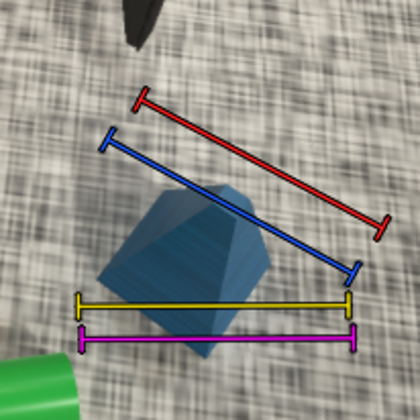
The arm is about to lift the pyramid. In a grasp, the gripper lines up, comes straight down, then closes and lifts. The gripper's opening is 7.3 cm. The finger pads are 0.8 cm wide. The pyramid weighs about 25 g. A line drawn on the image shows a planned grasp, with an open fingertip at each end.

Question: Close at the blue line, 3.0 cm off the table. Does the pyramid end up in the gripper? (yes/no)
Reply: yes
